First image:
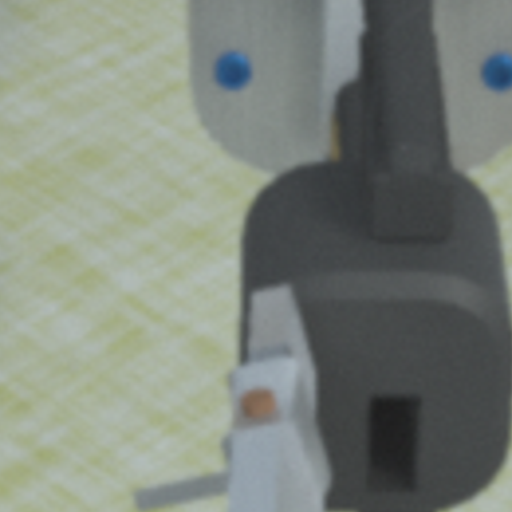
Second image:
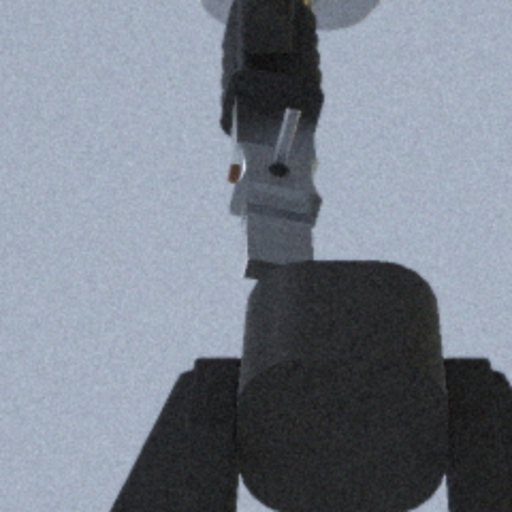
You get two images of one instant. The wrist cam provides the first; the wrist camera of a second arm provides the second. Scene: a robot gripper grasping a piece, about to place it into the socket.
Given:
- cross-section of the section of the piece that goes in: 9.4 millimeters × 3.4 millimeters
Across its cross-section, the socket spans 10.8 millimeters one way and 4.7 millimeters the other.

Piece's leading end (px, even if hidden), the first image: [284, 332]
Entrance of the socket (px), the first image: [393, 444]
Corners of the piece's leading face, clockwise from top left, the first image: [254, 292], [289, 284], [314, 371], [279, 379]
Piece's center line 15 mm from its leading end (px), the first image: [280, 412]
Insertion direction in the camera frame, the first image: [0.00, -0.59, 0.80]
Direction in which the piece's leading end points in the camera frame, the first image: [0.02, -0.55, 0.84]
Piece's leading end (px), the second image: [278, 273]
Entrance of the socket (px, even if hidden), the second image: [371, 341]
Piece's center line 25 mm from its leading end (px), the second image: [274, 179]
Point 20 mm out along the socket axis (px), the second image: [369, 265]
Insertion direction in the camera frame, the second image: [-0.01, 0.59, -0.81]
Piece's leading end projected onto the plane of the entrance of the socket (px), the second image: [277, 279]
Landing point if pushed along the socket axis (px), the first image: [284, 324]
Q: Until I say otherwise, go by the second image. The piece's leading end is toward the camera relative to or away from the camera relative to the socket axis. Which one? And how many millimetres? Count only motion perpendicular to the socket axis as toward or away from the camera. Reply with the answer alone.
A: 10 mm toward
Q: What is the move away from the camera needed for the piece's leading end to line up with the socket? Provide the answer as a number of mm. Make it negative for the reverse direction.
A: 10
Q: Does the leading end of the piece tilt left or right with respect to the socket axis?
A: Right
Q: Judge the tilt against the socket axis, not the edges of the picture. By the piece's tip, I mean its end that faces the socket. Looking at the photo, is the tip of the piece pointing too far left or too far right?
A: It's pointing too far right.
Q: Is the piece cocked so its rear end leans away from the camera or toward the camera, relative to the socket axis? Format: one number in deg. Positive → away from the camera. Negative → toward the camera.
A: -2
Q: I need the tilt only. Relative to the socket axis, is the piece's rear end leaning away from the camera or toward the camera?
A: Toward
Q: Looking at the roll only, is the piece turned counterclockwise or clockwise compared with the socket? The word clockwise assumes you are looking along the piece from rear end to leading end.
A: Counterclockwise
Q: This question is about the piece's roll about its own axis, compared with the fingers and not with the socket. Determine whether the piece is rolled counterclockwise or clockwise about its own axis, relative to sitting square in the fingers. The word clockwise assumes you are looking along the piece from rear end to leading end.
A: Counterclockwise
